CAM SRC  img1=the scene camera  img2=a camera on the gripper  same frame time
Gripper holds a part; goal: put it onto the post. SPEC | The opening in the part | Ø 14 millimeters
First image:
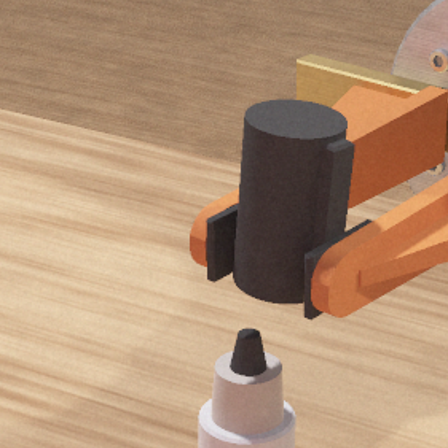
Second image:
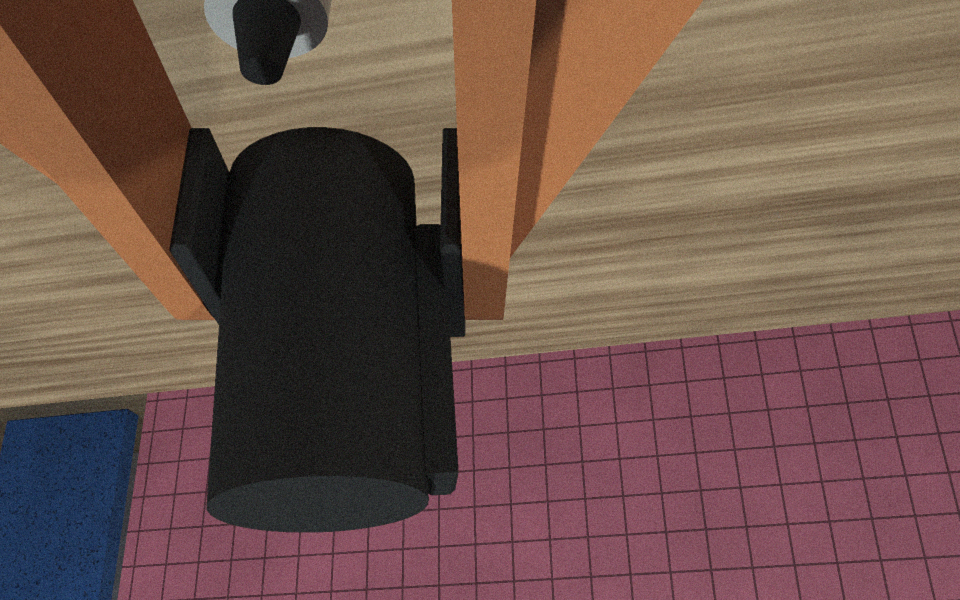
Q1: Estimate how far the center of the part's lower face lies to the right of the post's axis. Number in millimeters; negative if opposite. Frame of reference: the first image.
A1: 5
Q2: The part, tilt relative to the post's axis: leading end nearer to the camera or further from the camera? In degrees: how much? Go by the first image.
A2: 1° further
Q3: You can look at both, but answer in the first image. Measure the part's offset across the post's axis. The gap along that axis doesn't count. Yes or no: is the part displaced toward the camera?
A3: Yes
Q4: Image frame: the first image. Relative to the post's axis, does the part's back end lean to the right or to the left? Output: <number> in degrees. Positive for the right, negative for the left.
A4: 3
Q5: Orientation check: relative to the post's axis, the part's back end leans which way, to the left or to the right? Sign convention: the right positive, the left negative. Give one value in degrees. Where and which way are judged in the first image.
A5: 3
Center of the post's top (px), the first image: (249, 333)
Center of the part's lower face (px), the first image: (281, 281)
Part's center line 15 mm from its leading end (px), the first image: (288, 201)
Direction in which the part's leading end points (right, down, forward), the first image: [-0.09, 0.87, 0.49]
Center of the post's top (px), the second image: (261, 71)
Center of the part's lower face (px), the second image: (323, 182)
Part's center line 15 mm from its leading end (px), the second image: (321, 330)
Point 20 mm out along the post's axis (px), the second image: (242, 251)
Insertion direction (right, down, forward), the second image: [-0.02, -0.90, 0.43]
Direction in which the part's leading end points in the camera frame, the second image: [-0.07, -0.89, 0.45]
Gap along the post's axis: 13 mm
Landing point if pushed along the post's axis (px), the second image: (330, 69)
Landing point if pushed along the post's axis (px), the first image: (279, 346)
